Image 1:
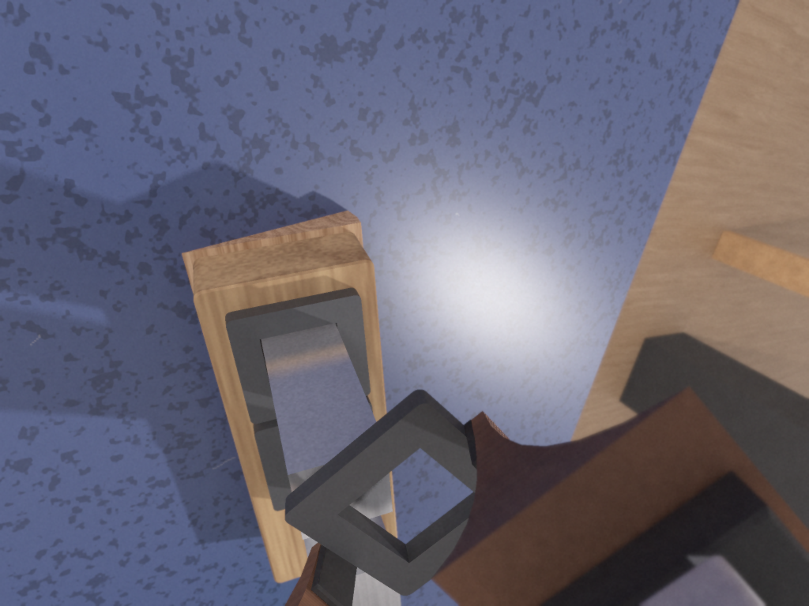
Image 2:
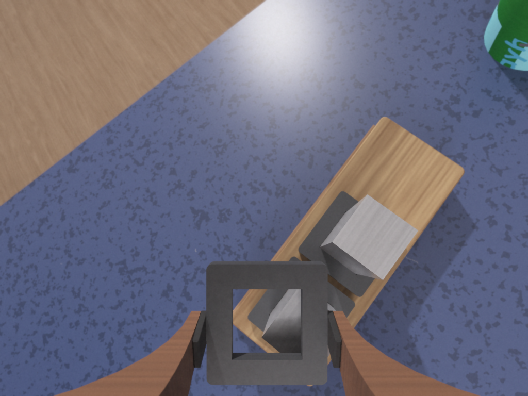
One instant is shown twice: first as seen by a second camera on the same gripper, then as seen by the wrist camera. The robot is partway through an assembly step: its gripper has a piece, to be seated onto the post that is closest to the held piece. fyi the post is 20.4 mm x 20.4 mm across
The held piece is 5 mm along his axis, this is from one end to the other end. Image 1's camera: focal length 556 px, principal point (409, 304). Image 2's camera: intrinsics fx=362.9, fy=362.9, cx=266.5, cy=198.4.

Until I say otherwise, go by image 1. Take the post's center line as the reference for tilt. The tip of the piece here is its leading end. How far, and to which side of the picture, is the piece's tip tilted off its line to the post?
8° to the right

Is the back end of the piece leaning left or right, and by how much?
Left, 8°

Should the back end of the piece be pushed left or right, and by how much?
Right, 8°

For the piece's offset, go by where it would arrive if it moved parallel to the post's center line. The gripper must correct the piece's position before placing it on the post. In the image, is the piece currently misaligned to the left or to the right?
To the right

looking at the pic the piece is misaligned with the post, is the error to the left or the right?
to the right

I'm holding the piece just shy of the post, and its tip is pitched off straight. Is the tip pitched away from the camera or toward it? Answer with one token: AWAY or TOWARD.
AWAY

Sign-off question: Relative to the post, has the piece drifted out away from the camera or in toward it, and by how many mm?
In toward the camera, 1 mm

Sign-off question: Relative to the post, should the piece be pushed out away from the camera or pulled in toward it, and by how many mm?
Out away from the camera, 1 mm

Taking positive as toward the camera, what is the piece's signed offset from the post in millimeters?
+1 mm
